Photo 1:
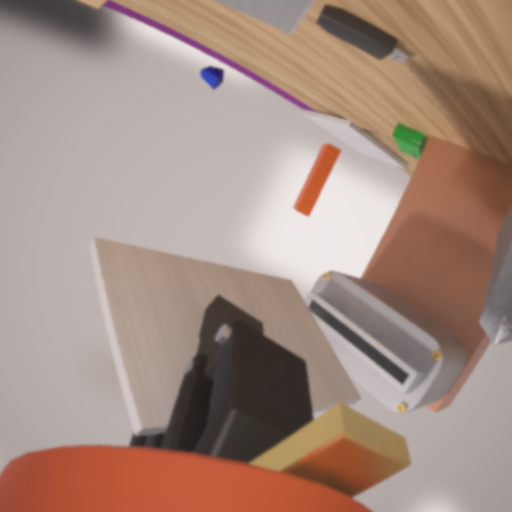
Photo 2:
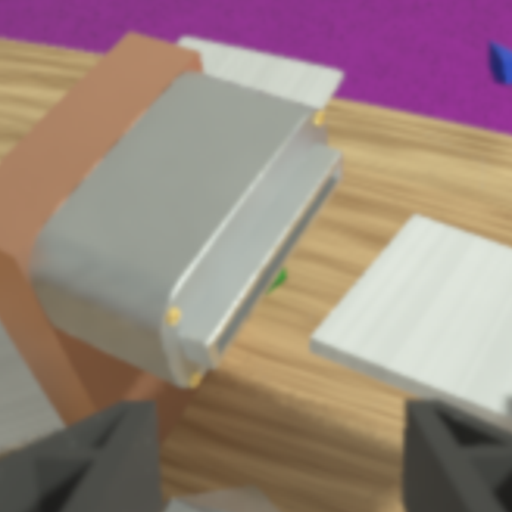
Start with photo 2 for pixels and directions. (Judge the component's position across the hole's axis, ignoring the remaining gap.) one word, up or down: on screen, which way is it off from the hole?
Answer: up
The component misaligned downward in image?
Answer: No
